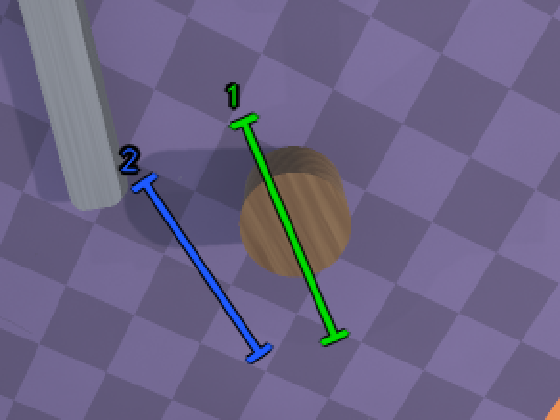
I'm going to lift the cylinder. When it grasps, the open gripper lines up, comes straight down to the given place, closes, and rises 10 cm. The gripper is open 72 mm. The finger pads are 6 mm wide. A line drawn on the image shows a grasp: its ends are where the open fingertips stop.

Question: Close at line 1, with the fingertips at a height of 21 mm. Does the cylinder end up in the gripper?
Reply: Yes
